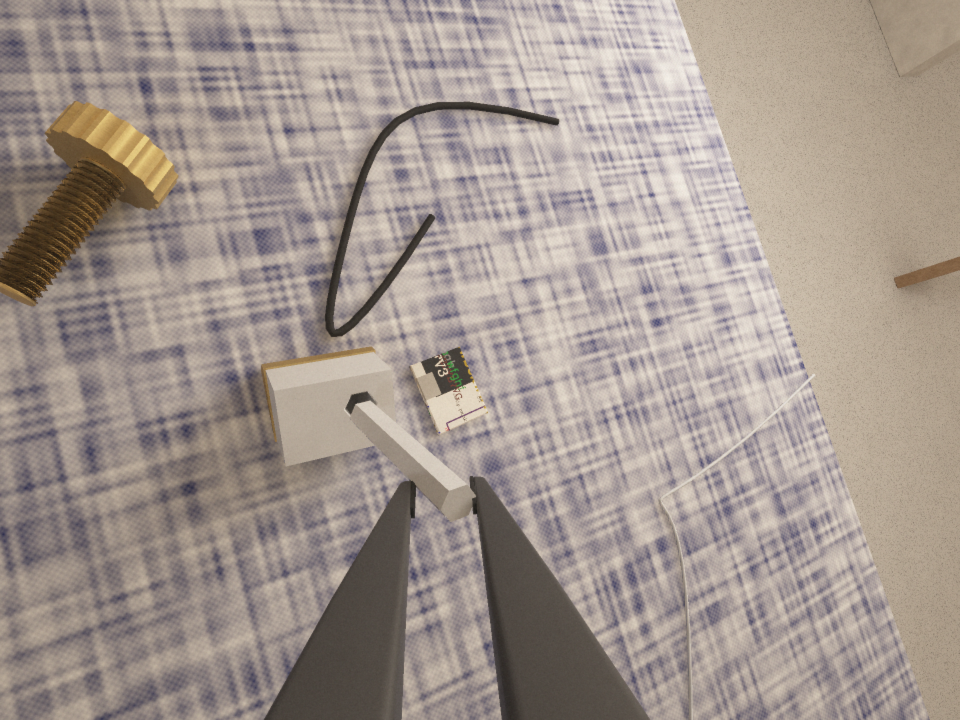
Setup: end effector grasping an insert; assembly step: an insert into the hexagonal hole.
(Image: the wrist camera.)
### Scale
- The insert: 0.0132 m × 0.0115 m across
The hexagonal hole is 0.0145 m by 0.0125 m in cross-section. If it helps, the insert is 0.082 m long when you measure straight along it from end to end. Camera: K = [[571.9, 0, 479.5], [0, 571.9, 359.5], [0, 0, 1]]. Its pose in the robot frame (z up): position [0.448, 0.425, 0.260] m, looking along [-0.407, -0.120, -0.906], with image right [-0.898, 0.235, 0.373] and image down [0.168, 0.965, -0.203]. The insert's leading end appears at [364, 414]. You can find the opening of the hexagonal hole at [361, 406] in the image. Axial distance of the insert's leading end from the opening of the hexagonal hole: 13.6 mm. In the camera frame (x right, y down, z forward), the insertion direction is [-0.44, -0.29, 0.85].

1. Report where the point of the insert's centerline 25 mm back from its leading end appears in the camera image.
[387, 436]

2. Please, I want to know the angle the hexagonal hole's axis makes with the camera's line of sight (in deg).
26°

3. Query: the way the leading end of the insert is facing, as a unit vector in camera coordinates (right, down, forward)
[-0.53, -0.27, 0.81]

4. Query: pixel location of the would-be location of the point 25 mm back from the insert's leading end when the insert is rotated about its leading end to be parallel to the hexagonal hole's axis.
[381, 437]

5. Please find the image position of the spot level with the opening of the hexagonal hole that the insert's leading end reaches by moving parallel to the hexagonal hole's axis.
[356, 403]

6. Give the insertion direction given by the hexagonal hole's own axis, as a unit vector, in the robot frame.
[0.00, -0.48, -0.88]

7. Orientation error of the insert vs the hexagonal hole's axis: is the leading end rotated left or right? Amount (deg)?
left, 6°

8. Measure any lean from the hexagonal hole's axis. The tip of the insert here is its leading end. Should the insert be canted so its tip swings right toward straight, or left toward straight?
Right

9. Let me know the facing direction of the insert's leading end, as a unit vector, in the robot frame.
[0.10, -0.48, -0.87]

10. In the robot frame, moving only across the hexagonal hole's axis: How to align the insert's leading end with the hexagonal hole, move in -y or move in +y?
+y

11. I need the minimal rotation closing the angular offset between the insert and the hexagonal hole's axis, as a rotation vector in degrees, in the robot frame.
[0, 5, -3]

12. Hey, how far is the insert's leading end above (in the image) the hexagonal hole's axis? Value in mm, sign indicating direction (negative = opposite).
+2

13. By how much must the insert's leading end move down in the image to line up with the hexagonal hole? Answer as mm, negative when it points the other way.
+2
